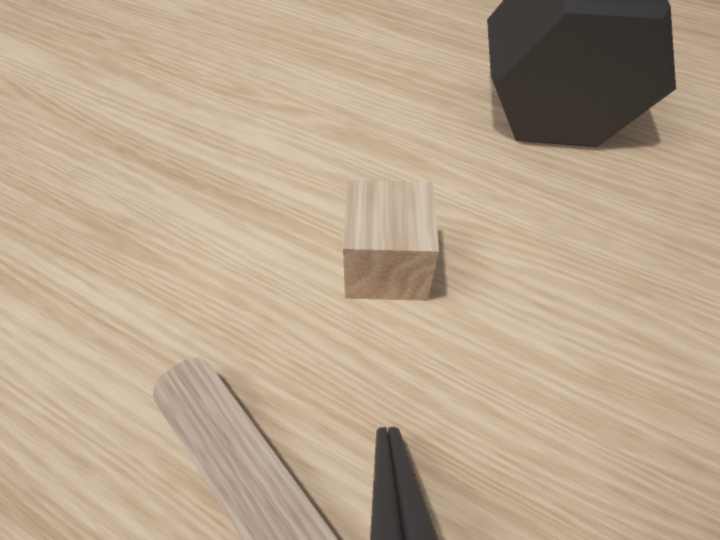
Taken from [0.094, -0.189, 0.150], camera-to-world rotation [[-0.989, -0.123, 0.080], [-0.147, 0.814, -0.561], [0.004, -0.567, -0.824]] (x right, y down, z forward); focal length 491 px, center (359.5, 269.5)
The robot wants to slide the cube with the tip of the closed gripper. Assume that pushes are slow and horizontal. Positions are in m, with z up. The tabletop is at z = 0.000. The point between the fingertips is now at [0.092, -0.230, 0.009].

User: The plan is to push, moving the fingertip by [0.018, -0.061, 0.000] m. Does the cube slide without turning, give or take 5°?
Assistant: No.

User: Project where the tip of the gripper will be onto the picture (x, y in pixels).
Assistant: [357, 255]

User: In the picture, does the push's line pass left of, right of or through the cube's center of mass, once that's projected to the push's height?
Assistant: Left of it

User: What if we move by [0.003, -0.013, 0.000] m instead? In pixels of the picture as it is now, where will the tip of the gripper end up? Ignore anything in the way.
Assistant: [382, 390]

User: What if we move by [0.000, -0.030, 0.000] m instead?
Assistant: [398, 340]

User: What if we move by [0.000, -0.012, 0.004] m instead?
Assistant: [393, 388]

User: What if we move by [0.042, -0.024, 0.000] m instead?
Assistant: [263, 339]

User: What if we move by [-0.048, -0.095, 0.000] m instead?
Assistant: [539, 204]
